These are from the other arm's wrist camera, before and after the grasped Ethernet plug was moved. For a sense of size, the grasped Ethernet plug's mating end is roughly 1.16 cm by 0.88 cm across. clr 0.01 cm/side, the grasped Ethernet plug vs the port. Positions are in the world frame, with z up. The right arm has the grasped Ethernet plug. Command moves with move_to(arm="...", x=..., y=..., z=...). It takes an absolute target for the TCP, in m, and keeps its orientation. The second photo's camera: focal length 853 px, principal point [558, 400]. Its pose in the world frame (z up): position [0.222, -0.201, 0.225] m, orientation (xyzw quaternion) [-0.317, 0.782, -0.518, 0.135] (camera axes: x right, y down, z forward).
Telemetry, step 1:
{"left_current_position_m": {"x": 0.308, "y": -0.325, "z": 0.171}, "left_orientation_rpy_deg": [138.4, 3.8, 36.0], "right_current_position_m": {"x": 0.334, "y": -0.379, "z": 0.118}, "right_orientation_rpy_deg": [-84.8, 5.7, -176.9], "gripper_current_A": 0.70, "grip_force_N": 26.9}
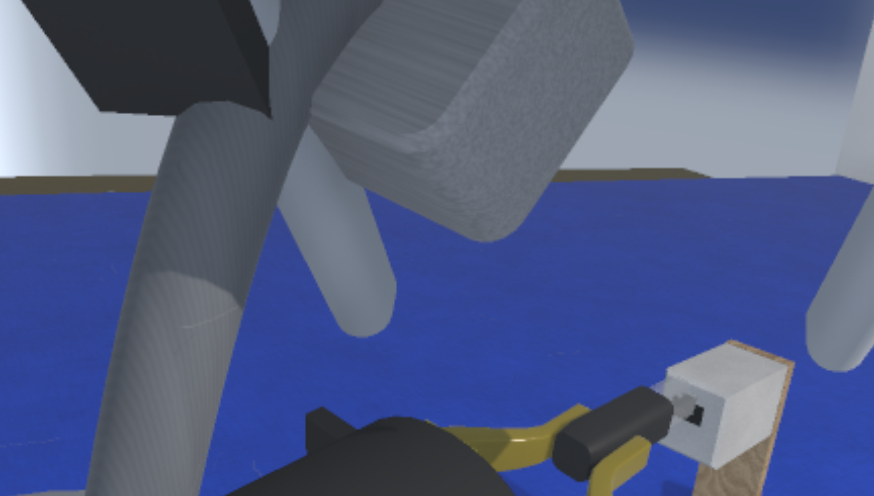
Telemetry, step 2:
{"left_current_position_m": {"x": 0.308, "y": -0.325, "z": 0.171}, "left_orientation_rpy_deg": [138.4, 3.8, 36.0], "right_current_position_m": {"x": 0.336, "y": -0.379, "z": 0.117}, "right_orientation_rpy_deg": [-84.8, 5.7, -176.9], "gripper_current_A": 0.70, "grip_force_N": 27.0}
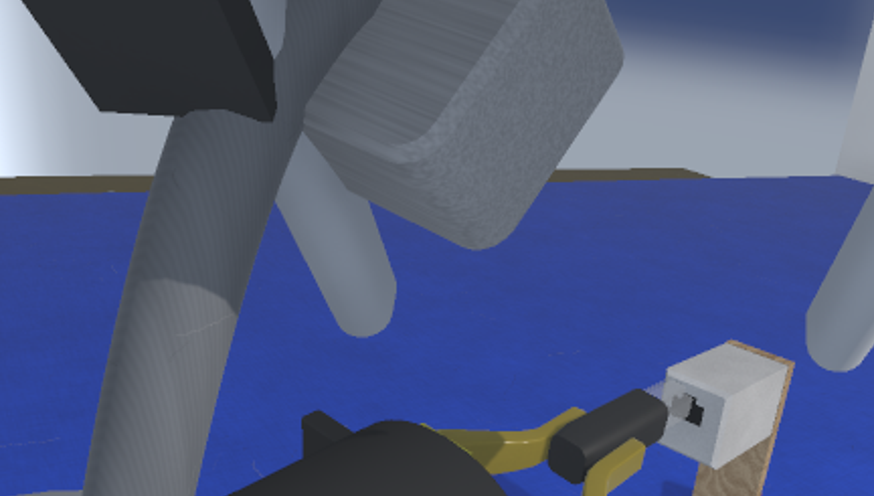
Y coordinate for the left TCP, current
-0.325
